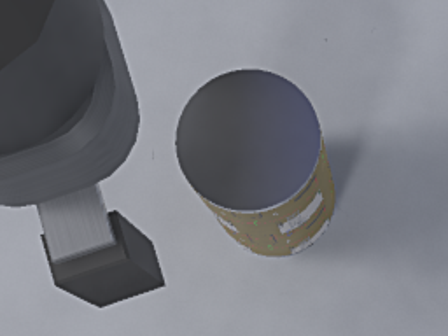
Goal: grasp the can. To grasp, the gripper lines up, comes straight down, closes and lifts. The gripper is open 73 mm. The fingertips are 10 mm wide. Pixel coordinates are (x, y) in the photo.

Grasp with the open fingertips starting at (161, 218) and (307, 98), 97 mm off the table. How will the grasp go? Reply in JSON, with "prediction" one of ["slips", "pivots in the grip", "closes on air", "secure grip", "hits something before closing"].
{"prediction": "secure grip"}
